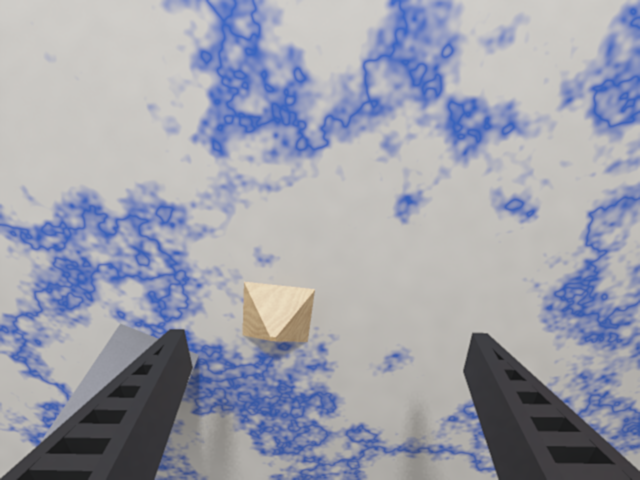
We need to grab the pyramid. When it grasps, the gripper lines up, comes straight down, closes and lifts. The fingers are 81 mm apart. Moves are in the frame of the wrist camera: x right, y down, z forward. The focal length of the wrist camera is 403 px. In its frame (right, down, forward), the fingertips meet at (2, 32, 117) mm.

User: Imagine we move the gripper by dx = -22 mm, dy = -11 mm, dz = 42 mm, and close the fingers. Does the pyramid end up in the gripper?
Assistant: No.

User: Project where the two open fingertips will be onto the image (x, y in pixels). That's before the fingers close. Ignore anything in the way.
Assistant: (166, 292) and (371, 294)

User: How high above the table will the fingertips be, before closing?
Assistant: 14 mm

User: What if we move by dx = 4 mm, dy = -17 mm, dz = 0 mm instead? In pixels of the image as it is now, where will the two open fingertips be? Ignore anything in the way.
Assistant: (203, 290) and (482, 293)

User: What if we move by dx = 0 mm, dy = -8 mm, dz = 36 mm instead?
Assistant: (219, 302) and (432, 304)
